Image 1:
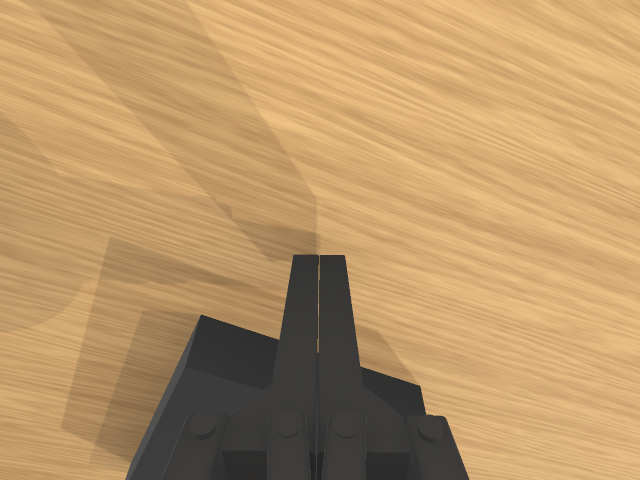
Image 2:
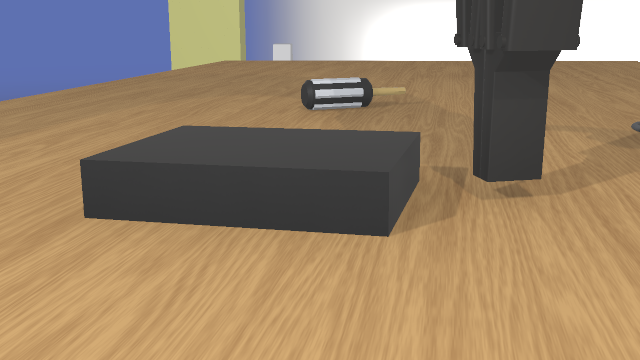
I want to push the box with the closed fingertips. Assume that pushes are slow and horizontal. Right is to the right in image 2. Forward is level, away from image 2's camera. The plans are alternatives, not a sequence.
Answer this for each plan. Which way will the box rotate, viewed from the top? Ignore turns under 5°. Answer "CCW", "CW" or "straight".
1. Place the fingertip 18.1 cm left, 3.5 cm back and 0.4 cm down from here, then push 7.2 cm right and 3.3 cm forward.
straight
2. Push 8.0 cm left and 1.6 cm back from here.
CW
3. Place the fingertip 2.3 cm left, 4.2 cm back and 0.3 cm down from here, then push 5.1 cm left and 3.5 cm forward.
straight
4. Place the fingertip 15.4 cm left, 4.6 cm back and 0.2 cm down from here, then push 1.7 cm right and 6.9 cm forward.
CW
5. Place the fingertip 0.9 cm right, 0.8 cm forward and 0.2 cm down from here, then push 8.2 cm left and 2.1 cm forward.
CCW
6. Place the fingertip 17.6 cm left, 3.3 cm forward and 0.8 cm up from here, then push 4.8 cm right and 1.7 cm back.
straight
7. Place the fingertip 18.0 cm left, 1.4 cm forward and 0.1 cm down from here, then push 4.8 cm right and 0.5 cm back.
straight
